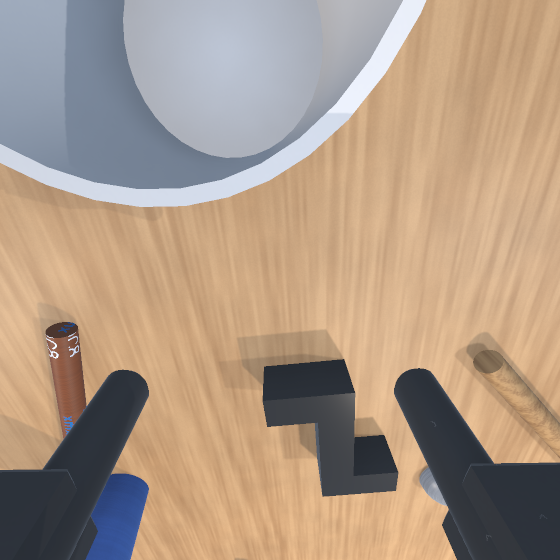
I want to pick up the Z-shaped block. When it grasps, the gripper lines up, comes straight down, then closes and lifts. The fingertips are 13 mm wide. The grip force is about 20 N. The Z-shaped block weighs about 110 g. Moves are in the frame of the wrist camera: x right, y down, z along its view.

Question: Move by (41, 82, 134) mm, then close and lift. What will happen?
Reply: It's held firmly, and lifts cleanly.

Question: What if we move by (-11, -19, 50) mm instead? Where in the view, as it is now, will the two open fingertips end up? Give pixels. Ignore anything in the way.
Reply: (175, 303) and (327, 303)

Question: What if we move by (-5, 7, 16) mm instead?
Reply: (156, 387) and (359, 386)
